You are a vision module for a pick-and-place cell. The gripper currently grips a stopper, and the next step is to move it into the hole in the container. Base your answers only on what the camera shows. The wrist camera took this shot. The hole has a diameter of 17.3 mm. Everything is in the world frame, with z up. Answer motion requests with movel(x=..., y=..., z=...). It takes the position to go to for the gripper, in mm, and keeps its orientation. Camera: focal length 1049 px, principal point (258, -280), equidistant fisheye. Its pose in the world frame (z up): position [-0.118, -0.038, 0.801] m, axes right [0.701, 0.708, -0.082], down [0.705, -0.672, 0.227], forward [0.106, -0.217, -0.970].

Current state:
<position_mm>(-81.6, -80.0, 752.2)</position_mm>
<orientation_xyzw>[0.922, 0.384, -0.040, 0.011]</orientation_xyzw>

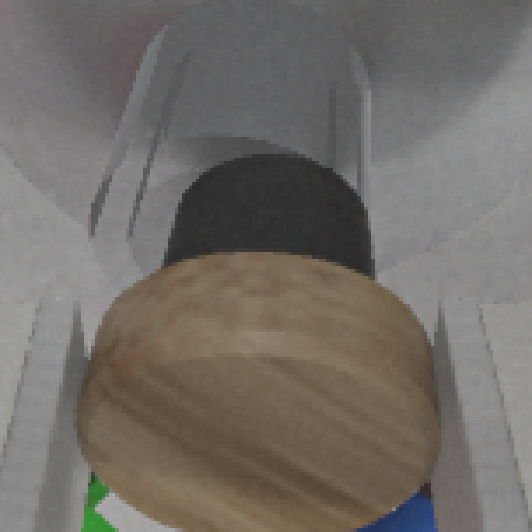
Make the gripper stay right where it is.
movel(x=-81.6, y=-80.0, z=752.2)

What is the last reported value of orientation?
[0.922, 0.384, -0.040, 0.011]

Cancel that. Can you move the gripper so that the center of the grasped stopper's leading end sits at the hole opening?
movel(x=-80.7, y=-86.3, z=749.0)
